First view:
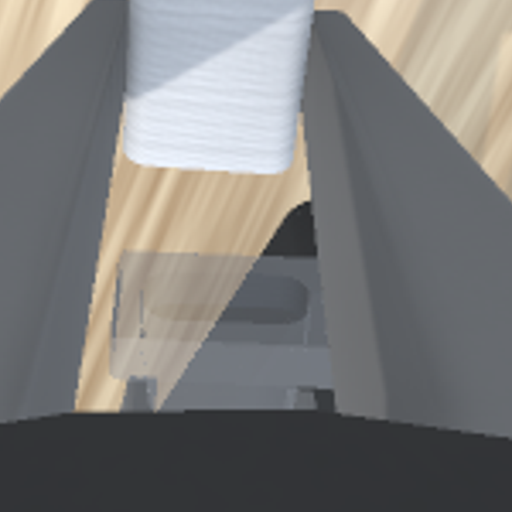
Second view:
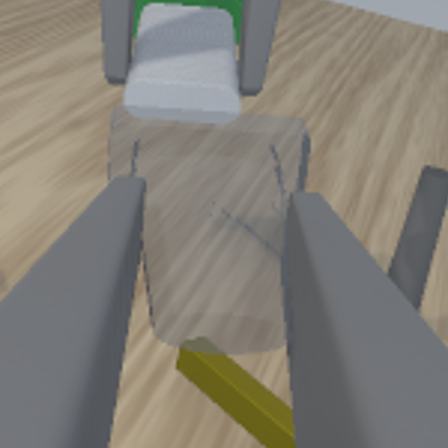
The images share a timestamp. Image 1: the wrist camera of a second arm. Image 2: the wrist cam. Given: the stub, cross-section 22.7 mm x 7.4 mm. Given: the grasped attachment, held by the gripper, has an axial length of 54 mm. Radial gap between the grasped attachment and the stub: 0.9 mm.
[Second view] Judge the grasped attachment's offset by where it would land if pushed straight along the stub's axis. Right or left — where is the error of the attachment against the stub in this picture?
Right
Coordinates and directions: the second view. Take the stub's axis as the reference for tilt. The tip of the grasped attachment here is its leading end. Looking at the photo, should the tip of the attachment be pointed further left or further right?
It should be pointed further right.
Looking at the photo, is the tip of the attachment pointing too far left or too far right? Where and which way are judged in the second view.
It's pointing too far left.
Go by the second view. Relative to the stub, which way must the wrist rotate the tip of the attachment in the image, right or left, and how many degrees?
Right, 2 degrees
